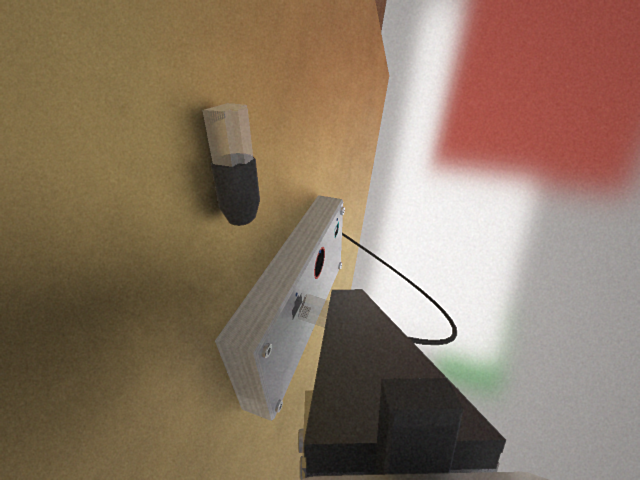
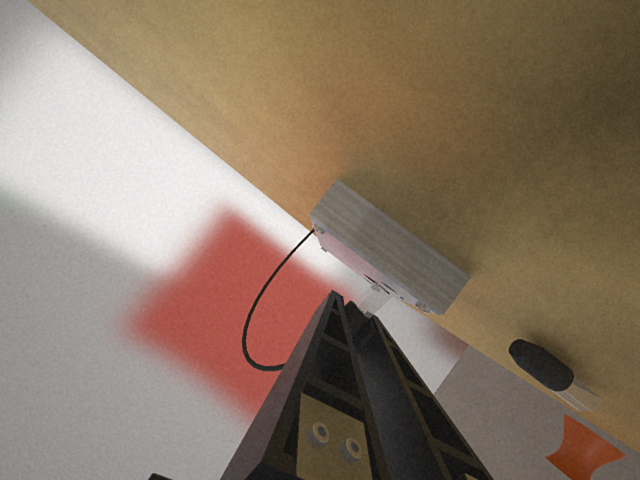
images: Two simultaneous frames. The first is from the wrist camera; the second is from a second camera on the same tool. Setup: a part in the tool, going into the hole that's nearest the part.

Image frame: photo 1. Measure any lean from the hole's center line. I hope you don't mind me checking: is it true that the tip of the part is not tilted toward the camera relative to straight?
No
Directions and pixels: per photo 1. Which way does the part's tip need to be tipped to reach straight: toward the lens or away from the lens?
Away from the lens, by 9°.
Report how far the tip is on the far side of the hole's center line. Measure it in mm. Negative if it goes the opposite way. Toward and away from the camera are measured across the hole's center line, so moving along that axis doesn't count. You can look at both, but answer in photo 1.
2.1
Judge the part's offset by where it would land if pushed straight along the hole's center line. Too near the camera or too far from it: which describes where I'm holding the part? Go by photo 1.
Too far from it.
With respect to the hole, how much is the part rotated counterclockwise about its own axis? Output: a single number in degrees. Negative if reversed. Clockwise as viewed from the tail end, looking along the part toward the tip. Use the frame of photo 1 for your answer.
-8
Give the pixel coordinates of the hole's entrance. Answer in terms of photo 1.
(297, 306)
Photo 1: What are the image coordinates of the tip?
(302, 305)
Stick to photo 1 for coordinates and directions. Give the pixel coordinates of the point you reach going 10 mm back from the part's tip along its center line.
(321, 312)
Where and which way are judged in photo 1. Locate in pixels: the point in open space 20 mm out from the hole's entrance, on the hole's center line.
(336, 317)
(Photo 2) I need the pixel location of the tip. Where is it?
(382, 288)
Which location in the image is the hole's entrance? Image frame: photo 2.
(387, 286)
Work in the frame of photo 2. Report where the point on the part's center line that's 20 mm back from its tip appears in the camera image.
(352, 316)
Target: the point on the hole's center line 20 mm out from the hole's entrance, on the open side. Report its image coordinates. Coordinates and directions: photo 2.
(362, 320)
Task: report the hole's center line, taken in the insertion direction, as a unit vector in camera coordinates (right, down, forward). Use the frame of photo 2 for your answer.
[0.61, -0.79, 0.05]
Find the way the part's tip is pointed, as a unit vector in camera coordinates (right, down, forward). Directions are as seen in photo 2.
[0.73, -0.69, 0.00]
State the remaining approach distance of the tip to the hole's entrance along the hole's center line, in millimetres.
1.9 mm
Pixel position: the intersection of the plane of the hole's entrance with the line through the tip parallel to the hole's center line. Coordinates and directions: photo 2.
(384, 285)
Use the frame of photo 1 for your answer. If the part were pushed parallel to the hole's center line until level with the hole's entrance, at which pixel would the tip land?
(298, 304)
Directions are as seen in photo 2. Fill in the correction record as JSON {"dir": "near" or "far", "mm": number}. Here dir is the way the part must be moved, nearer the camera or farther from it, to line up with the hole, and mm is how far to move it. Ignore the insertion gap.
{"dir": "near", "mm": 1.8}
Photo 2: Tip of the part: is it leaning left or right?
Right.
